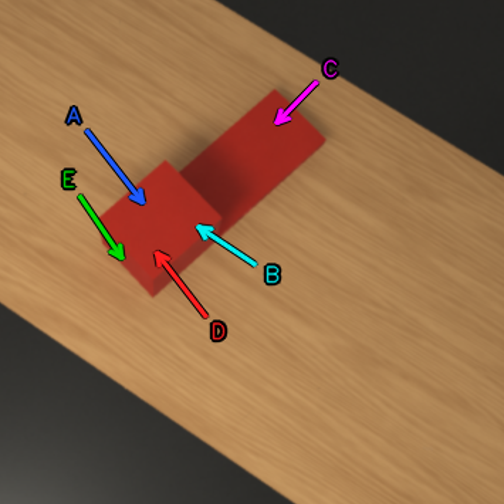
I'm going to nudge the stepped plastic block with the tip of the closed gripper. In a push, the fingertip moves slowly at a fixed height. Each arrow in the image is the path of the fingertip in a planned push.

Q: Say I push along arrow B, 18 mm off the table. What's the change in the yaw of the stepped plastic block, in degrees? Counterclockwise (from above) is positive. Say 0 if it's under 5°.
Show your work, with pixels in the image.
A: The push goes from (254, 264) to (199, 227).
In the image, it goes mostly left.
The center of mass is at (180, 214).
The push's line passes through the center of mass.
Pushing left, through the center of mass, slides it with almost no turn.
Answer: 0
